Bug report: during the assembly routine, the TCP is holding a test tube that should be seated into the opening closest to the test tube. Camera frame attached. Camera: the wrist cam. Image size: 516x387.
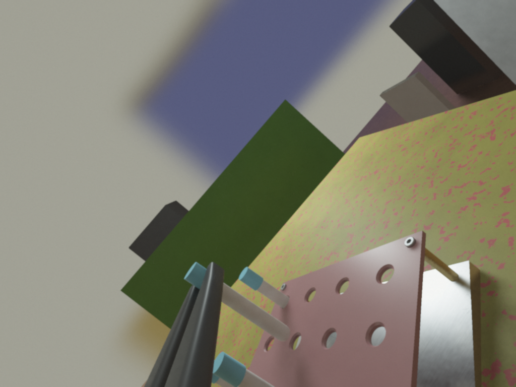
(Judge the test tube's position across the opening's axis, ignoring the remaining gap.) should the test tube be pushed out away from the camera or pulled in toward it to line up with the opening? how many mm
pushed out away from the camera, 4.4 mm
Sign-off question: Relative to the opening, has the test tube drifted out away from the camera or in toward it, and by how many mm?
In toward the camera, 4.4 mm
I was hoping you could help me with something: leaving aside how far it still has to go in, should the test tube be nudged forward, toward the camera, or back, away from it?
back
